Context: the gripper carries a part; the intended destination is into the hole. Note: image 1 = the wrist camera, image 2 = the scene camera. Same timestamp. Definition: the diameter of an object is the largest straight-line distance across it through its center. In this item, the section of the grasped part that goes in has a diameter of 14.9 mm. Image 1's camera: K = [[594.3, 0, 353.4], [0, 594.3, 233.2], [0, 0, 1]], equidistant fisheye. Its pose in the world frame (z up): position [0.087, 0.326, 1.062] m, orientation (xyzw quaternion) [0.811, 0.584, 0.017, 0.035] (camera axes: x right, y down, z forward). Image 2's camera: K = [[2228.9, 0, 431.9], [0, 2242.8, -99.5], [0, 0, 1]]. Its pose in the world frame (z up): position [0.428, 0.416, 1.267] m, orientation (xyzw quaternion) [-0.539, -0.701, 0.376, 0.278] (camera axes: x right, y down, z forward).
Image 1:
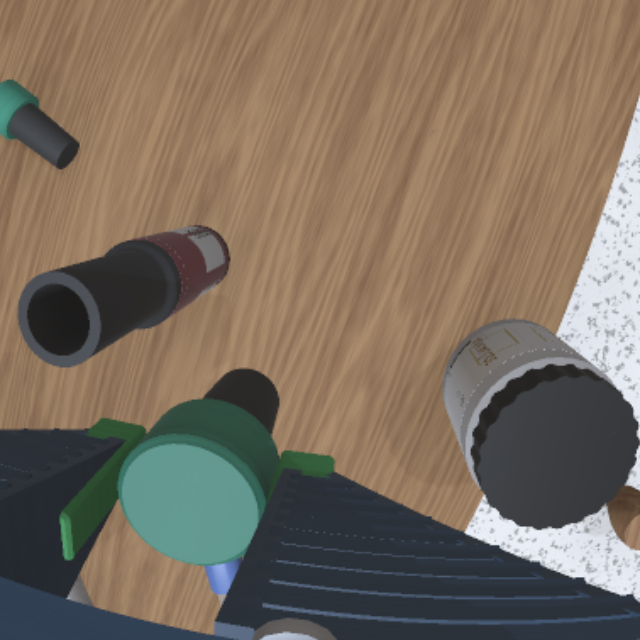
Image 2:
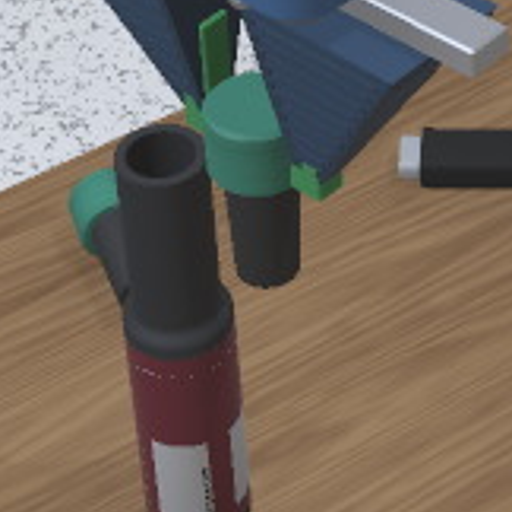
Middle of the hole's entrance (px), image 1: (57, 320)
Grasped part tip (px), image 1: (246, 400)
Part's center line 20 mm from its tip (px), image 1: (224, 440)
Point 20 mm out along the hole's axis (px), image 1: (6, 343)
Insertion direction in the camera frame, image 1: [0.01, -0.08, 1.00]
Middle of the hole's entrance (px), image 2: (160, 154)
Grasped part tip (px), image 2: (268, 265)
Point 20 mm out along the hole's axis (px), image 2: (152, 81)
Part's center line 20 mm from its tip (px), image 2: (262, 190)
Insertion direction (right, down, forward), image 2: [0.02, 0.83, 0.56]
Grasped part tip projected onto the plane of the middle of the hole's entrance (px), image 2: (268, 266)
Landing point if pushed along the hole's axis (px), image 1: (246, 399)
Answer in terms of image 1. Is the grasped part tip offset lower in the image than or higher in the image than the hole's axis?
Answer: Lower
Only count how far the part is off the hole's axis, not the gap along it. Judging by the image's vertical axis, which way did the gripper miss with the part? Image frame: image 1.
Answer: Down
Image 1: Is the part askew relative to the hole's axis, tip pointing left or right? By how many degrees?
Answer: 0.0°
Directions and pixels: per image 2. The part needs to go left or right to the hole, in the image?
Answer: Left
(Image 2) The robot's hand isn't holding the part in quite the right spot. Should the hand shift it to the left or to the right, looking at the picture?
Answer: It should shift it to the left.
